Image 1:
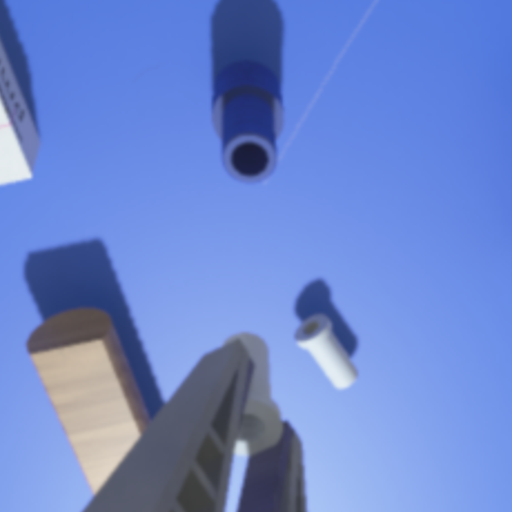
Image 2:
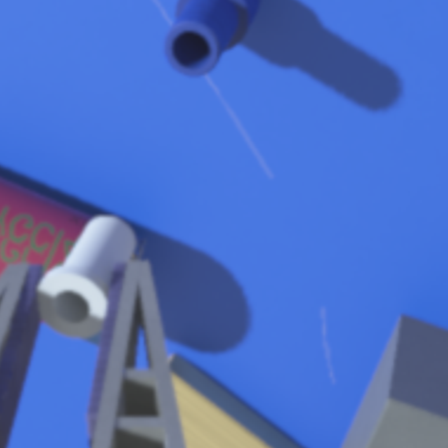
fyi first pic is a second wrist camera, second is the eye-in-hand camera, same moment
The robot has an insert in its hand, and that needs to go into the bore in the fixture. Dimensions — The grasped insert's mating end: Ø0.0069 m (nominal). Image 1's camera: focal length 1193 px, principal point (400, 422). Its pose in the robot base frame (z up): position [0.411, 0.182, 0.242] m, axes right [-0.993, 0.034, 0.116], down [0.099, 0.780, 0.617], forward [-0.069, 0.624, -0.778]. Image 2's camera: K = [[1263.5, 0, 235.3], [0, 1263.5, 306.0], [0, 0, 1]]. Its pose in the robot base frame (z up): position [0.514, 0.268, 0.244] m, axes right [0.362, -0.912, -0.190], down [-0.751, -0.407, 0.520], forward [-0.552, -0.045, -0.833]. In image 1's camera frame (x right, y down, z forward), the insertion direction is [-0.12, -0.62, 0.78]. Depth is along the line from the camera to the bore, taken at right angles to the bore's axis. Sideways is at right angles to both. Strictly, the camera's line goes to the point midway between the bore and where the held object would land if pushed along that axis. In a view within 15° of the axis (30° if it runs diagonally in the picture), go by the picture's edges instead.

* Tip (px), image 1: (244, 352)
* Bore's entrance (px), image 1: (249, 159)
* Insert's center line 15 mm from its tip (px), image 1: (246, 417)
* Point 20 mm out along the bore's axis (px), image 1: (251, 209)
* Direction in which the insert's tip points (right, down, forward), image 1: [-0.12, -0.62, 0.78]
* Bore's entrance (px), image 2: (191, 50)
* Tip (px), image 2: (110, 239)
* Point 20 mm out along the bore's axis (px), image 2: (165, 91)
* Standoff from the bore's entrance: 7.06 cm
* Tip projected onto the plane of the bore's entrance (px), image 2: (216, 53)
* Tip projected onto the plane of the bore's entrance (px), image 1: (239, 137)
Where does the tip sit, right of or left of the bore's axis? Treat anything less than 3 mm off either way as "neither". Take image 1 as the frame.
neither
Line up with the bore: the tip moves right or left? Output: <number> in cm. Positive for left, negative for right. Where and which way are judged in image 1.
-0.18
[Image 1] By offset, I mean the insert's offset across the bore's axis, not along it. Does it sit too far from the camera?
No.
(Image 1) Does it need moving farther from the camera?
Yes.
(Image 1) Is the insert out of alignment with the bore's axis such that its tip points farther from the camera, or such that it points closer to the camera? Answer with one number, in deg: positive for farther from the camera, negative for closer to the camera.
0
